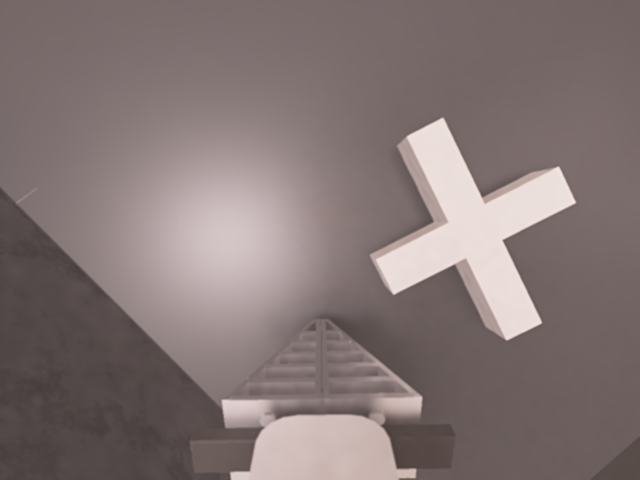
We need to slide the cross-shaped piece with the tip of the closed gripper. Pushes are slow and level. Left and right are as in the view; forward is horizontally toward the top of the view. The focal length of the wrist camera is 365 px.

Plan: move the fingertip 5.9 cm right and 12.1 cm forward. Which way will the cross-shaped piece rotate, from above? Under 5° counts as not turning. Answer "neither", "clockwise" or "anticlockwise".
clockwise
